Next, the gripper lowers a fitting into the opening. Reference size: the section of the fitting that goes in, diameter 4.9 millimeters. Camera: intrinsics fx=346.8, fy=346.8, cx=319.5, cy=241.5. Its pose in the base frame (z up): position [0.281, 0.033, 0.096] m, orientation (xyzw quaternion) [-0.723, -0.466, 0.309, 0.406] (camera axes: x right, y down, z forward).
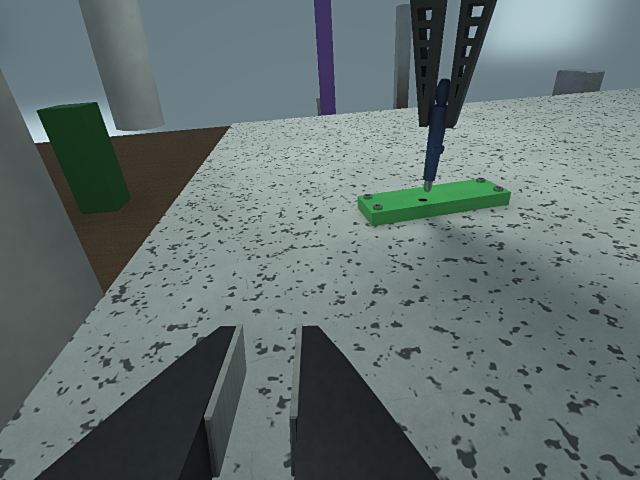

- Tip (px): [426, 191]
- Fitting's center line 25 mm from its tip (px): [433, 150]
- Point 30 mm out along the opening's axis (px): [426, 152]
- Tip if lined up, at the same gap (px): [423, 189]
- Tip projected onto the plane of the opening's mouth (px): [426, 202]
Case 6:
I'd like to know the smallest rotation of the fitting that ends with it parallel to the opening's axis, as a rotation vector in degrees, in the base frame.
[3, -3, 0]
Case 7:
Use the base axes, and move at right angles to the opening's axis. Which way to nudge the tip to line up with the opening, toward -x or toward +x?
-x
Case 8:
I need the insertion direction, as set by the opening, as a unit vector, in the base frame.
[0.00, 0.00, -1.00]
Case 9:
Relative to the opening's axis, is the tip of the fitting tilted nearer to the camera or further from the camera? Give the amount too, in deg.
0.4° further
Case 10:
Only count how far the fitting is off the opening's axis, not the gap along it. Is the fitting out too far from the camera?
No
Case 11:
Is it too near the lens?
Yes
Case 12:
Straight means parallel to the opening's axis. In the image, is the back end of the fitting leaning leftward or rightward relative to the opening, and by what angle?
Rightward, 4.1°
